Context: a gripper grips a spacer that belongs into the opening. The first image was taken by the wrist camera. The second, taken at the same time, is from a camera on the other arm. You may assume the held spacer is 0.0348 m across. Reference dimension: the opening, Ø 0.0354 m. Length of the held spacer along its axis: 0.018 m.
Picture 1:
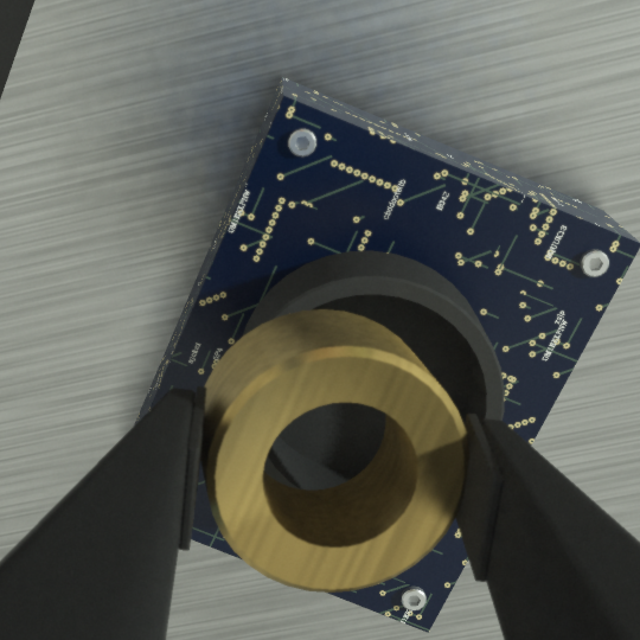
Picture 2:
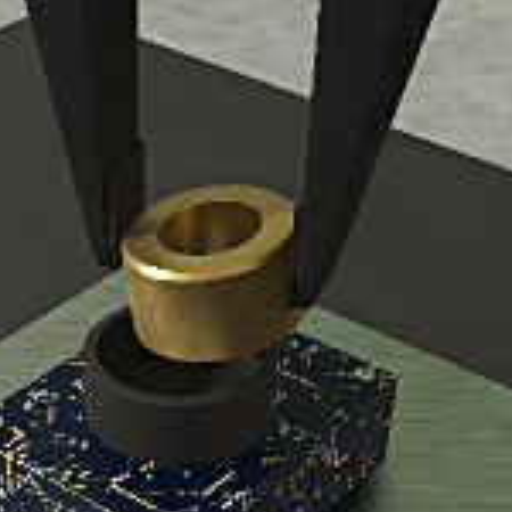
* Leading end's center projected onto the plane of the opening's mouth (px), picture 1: [313, 397]
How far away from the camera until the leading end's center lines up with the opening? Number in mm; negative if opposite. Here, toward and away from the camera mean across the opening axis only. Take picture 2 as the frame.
3
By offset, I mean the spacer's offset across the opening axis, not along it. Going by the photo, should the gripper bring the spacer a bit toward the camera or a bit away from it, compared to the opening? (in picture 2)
A bit away from the camera, 3 mm.
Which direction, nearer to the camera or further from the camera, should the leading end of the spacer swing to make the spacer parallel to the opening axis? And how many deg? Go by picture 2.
0 degrees
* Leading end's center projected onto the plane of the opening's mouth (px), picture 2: [217, 357]
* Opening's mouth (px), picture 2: [180, 347]
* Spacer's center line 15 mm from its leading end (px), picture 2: [211, 241]
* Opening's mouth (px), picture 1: [368, 405]
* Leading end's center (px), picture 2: [219, 312]
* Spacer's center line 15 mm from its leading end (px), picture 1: [336, 467]
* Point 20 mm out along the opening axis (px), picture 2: [182, 257]
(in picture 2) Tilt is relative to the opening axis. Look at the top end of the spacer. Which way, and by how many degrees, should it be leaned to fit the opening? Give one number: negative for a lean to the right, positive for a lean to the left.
-8°
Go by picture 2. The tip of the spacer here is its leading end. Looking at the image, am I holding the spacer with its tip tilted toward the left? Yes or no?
No
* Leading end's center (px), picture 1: [315, 425]
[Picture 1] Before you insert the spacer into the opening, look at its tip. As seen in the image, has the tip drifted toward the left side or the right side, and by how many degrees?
The left side, 8 degrees
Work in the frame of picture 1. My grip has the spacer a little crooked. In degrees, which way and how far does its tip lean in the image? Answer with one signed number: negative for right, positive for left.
8°
